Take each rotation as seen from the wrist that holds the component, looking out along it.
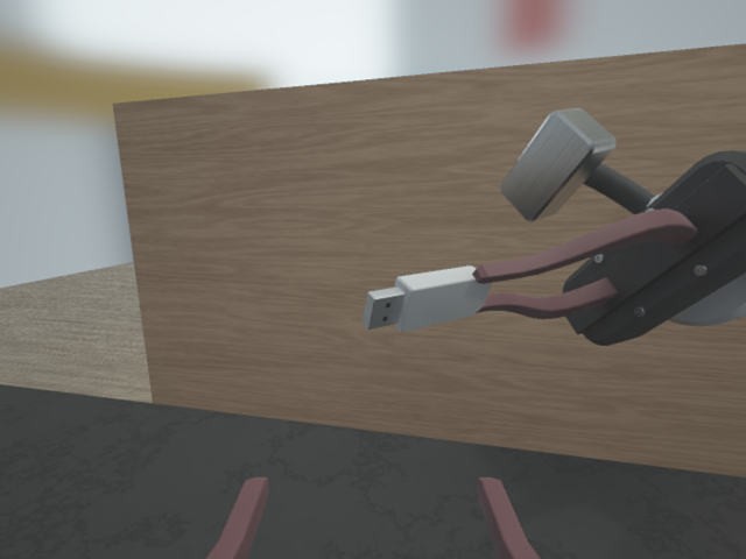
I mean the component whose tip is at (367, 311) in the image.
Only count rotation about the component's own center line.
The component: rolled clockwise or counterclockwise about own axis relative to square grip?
Clockwise
